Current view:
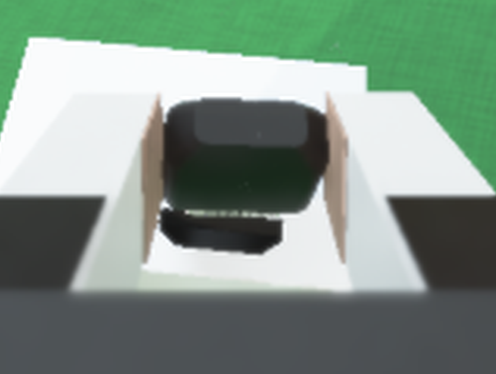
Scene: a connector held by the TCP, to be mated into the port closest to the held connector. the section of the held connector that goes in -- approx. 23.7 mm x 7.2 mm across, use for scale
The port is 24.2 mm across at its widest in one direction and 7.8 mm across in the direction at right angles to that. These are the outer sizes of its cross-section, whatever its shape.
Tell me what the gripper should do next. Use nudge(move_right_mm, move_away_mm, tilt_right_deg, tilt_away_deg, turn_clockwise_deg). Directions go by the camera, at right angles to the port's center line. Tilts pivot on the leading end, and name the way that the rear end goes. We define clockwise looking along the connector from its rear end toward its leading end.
nudge(-2.6, -2.8, -4, 6, 6)
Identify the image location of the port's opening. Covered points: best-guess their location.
(219, 231)
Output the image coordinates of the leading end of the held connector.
(233, 197)
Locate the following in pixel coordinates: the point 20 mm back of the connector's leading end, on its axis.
(242, 156)
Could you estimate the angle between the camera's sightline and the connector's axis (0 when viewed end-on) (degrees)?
20
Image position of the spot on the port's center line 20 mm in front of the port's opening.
(218, 186)
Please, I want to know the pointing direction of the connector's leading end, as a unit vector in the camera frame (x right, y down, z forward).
[-0.08, 0.51, 0.86]
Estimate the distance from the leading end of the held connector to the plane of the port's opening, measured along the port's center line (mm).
9.4
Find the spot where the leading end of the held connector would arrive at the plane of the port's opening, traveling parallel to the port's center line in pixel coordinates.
(233, 218)
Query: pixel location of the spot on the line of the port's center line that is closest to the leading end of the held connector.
(219, 211)
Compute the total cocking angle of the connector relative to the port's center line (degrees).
7
